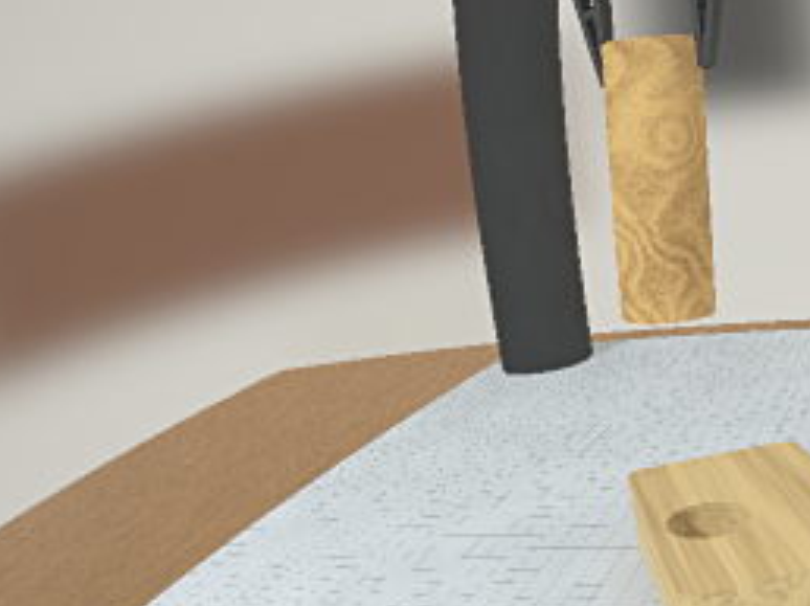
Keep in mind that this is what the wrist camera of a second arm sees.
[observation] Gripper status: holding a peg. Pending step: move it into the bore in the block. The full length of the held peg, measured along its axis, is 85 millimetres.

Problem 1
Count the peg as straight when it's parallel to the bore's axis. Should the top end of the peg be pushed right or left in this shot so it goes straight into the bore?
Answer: Left.
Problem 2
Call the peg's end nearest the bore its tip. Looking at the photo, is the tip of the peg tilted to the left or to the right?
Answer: To the left.
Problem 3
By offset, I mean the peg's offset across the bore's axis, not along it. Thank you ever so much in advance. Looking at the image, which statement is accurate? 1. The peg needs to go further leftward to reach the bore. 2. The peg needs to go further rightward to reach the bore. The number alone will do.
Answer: 2
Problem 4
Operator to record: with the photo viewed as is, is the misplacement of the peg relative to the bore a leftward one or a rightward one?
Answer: Leftward
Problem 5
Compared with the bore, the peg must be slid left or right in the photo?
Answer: Right
